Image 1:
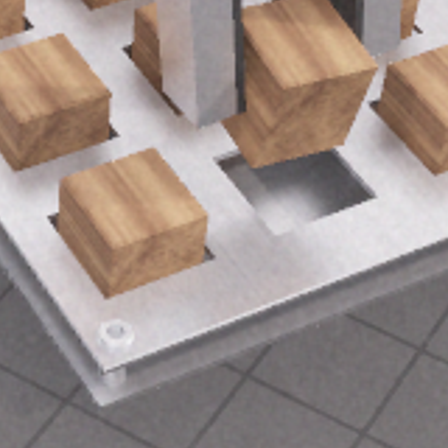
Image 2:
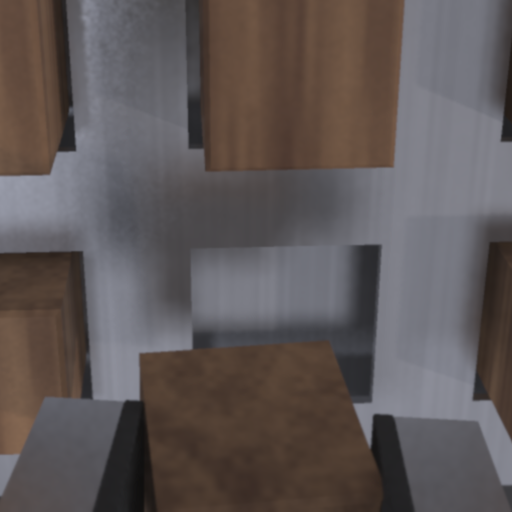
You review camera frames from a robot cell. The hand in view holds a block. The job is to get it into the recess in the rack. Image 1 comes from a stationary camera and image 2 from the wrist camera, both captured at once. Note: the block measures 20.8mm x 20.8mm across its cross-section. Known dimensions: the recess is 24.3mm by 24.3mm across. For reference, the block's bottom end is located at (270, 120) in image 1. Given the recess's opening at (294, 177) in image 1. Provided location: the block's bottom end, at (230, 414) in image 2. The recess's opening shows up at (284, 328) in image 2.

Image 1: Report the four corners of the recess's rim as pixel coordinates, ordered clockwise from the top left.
(211, 157), (312, 122), (378, 197), (275, 235)
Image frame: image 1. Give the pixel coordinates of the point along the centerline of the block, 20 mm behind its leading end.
(300, 45)
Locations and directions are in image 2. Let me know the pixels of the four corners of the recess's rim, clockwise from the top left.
(190, 248), (382, 244), (372, 403), (193, 407)
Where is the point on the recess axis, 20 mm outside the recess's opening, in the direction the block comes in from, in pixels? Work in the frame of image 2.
(303, 425)
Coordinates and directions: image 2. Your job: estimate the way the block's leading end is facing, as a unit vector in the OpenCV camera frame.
[-0.11, -0.48, 0.87]
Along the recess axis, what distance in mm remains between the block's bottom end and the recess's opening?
18.2 mm
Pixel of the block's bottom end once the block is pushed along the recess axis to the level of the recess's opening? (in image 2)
(223, 327)
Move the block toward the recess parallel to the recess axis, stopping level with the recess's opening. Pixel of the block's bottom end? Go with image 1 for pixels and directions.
(259, 188)
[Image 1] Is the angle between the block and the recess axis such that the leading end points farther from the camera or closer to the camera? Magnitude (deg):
farther, 1°
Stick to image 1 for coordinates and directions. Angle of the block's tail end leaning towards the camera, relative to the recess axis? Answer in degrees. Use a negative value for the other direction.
1
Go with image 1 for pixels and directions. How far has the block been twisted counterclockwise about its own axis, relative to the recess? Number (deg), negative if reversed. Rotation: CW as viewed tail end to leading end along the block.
-1
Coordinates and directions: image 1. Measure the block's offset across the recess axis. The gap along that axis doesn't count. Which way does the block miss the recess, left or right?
left
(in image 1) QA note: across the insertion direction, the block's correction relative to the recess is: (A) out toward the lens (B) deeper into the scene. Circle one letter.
B
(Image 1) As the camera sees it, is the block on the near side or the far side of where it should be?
the near side
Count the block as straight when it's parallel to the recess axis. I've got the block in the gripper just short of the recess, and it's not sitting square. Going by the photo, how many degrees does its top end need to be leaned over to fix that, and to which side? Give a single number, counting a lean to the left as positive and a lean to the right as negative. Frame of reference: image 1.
9°
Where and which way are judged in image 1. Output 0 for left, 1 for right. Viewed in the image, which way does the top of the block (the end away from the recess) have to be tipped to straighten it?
0
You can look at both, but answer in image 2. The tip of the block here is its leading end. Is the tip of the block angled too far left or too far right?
Too far left
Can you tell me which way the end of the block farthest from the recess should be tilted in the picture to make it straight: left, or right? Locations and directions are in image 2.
Left
